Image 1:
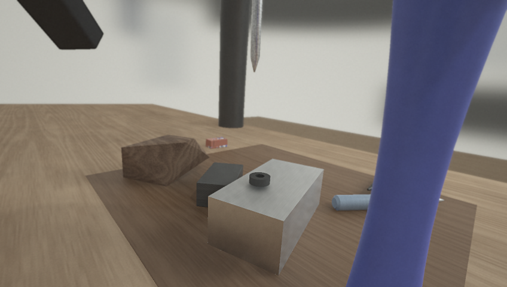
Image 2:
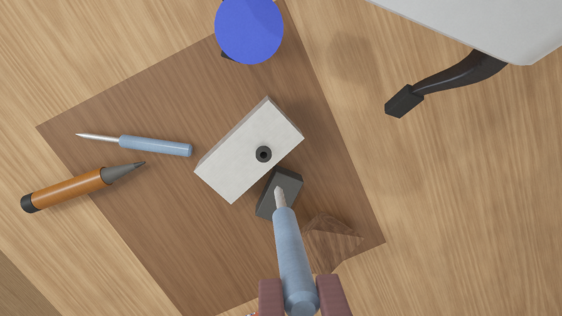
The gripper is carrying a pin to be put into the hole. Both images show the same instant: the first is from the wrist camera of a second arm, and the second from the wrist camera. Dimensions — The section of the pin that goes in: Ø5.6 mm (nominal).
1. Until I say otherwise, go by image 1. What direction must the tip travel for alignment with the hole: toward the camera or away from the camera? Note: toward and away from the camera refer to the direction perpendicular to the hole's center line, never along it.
Away
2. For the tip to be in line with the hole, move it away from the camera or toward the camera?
Away
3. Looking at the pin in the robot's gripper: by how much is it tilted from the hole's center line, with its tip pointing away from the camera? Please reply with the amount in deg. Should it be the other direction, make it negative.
2
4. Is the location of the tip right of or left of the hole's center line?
Left
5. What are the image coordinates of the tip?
(254, 72)
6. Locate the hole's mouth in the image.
(259, 175)
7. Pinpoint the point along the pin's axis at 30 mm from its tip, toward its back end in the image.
(256, 14)
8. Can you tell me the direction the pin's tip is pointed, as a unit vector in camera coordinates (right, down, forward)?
[-0.04, 0.96, 0.26]
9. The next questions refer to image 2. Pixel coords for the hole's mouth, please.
(263, 155)
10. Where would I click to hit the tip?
(277, 186)
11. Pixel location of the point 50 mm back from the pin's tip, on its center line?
(285, 226)
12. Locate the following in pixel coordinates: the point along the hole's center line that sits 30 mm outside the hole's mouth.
(264, 167)
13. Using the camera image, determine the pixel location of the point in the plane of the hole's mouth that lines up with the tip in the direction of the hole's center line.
(272, 154)
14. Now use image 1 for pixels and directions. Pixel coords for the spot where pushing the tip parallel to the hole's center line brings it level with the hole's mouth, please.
(248, 176)
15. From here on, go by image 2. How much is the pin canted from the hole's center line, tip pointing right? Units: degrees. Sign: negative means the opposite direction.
-1
